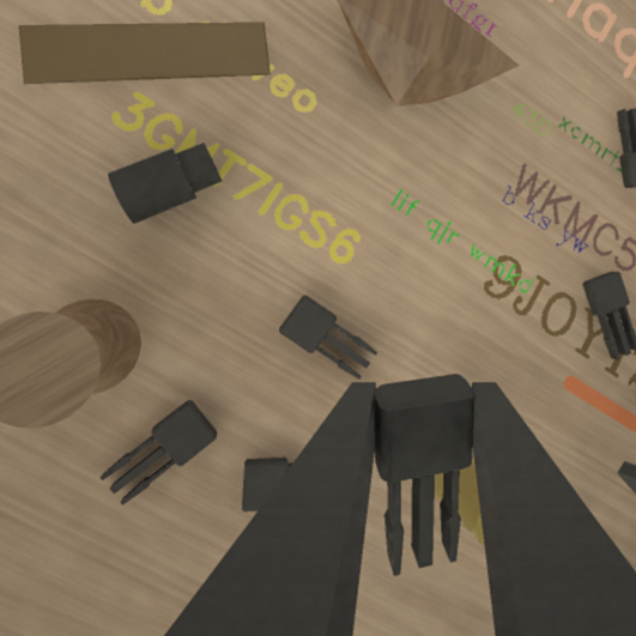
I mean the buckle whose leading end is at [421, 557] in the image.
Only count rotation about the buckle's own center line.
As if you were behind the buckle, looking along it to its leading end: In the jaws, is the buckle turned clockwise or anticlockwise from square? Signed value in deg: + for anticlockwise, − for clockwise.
17
